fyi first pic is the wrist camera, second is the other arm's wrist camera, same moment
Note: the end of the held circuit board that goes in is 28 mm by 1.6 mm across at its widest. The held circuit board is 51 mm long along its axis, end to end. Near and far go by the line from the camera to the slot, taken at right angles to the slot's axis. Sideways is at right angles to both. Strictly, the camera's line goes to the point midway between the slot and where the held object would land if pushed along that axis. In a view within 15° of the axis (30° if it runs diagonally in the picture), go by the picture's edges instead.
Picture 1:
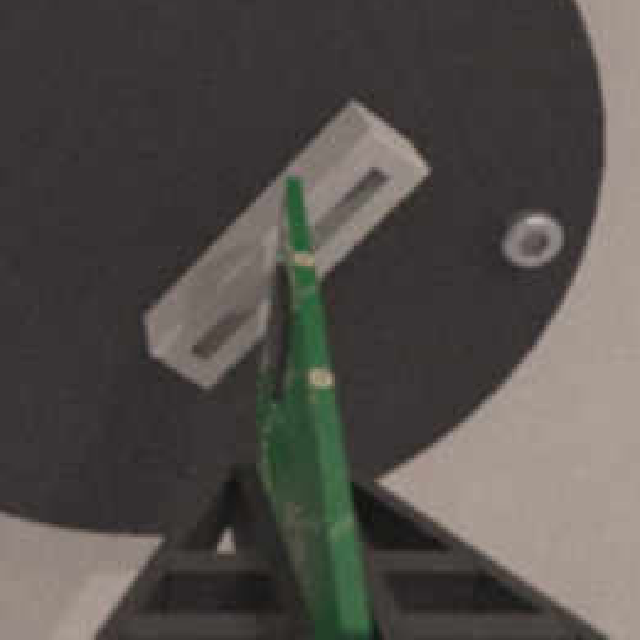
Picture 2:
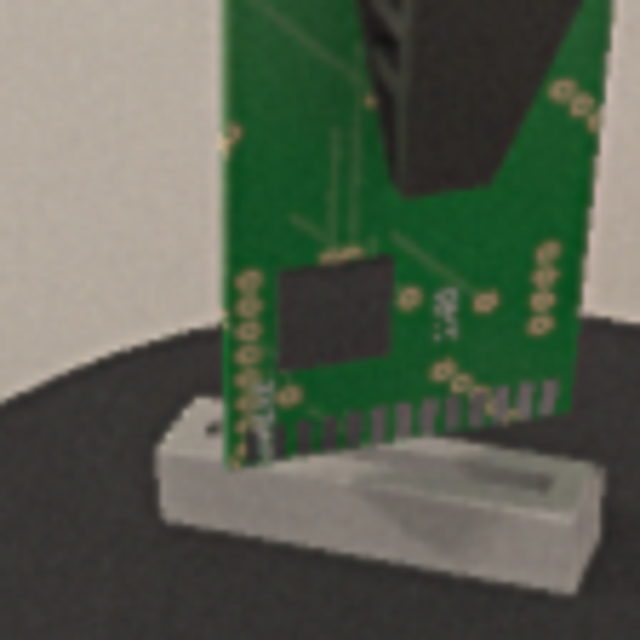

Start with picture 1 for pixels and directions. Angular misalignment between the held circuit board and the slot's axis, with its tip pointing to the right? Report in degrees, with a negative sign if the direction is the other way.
9
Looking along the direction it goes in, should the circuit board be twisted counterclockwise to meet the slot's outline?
No.
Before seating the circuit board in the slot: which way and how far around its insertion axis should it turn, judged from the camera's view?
clockwise 36°
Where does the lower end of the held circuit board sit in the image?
[277, 291]
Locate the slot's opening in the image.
[285, 268]
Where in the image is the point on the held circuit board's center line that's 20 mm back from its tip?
[290, 429]
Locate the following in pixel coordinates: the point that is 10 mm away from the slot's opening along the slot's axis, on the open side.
[310, 327]
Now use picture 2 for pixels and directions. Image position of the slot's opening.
[378, 454]
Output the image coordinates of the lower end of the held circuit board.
[399, 436]
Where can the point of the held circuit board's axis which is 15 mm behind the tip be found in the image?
[407, 284]
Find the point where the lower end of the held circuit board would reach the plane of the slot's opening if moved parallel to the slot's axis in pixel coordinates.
[400, 459]
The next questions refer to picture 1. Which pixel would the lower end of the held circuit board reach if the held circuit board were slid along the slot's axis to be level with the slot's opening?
[272, 279]
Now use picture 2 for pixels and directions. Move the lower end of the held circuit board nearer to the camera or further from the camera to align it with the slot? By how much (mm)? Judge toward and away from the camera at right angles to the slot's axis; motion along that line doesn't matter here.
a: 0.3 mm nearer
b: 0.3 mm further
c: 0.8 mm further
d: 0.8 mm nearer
c
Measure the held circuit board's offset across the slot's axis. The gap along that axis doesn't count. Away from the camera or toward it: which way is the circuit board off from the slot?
toward
